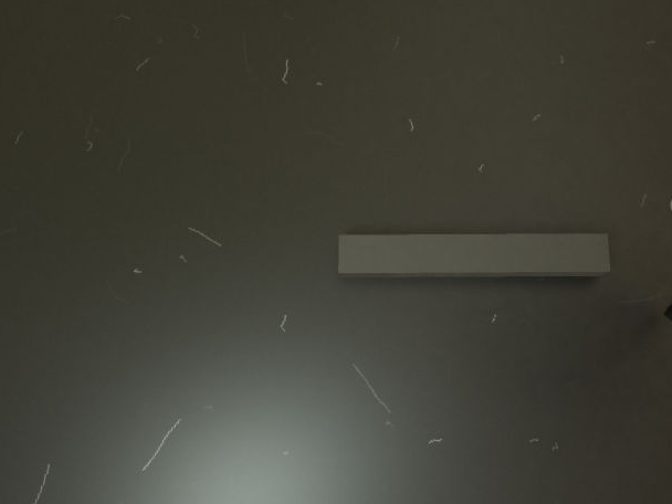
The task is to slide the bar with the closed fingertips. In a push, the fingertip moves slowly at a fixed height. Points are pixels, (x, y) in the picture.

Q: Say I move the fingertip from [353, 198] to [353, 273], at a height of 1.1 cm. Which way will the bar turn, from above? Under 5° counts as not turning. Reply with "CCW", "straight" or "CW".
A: CCW
